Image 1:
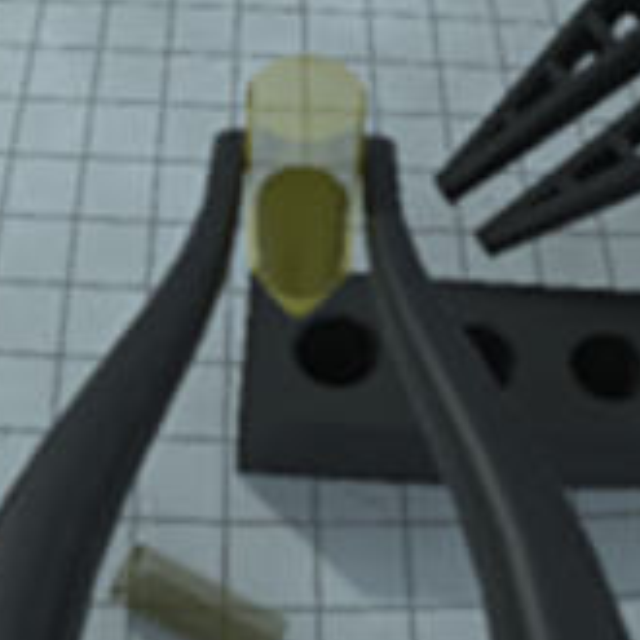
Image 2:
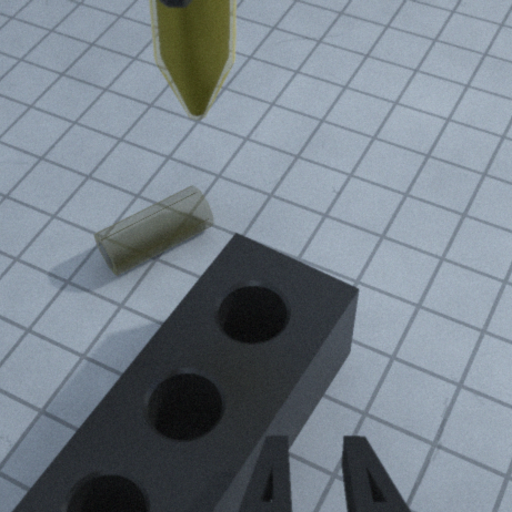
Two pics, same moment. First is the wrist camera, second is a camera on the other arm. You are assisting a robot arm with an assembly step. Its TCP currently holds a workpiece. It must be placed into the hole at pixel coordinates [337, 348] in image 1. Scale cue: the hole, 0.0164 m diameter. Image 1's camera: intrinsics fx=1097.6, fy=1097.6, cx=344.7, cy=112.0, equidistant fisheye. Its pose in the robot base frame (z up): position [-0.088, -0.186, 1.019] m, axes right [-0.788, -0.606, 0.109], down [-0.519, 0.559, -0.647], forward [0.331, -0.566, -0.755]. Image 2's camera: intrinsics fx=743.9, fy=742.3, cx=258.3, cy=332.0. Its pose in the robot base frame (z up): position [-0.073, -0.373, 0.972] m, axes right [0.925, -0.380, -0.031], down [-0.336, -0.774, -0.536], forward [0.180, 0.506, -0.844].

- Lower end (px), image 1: [298, 306]
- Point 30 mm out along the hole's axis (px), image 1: [354, 268]
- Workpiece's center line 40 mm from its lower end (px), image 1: [305, 133]
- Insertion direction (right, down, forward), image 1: [-0.11, 0.65, 0.75]
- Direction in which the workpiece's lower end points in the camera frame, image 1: [-0.05, 0.69, 0.73]
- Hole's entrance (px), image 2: [252, 311]
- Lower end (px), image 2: [197, 114]
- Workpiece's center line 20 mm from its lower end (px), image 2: [193, 23]
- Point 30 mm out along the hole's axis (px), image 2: [246, 228]
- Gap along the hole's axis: 44.3 mm
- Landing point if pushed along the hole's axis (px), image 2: [215, 253]
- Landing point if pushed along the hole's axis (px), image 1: [281, 423]
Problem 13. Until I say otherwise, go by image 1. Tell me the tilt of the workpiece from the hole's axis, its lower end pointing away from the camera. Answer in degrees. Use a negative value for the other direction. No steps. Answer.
-2
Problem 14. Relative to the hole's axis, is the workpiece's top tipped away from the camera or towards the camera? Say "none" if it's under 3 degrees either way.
none
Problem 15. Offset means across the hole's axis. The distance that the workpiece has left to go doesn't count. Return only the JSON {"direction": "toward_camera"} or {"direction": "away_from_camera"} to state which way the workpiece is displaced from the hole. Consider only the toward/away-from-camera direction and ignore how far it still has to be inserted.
{"direction": "toward_camera"}
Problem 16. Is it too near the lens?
Yes
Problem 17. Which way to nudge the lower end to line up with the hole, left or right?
Right
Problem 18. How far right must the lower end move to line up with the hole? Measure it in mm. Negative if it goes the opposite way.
7.9
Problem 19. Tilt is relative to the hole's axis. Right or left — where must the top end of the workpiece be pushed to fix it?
It must be pushed to the right.
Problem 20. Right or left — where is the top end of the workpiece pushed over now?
It is pushed over to the left.
